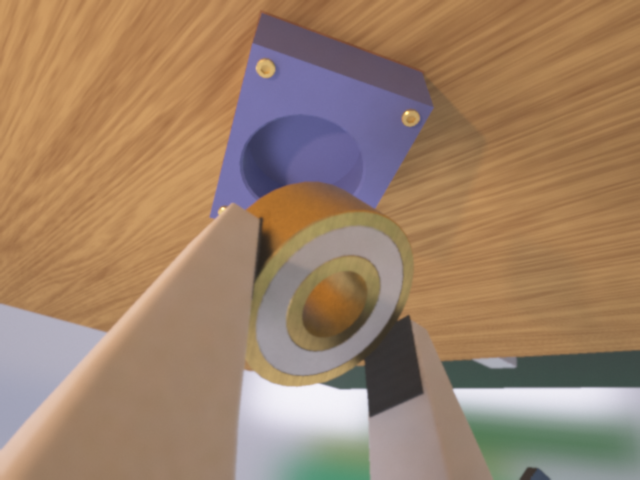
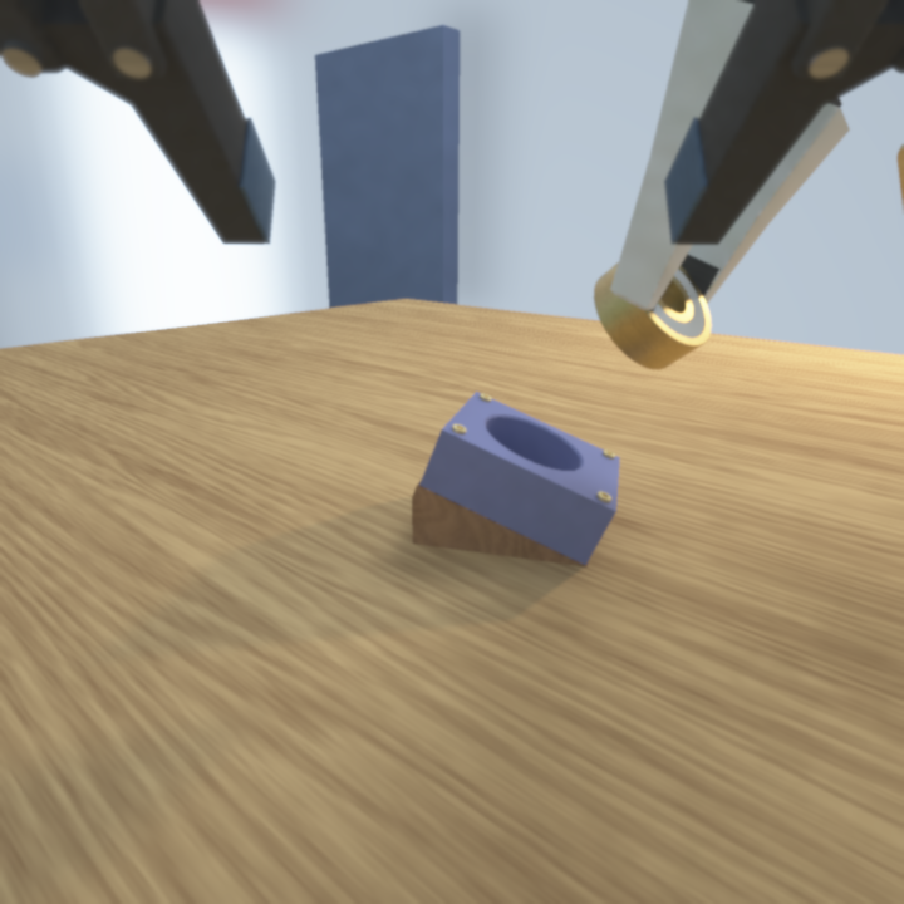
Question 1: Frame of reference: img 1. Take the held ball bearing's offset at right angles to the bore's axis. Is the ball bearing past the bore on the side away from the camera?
No
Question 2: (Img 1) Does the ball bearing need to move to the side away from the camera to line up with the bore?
Yes
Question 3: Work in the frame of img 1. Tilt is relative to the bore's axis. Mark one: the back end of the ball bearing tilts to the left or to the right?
right
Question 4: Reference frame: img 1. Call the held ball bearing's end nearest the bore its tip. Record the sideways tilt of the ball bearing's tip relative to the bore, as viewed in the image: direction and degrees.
Left, 30.1°
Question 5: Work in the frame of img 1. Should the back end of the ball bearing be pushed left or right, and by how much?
Left, 30.1°
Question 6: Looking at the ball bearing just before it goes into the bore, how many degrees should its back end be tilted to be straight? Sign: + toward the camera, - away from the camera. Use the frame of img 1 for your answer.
-17.9°
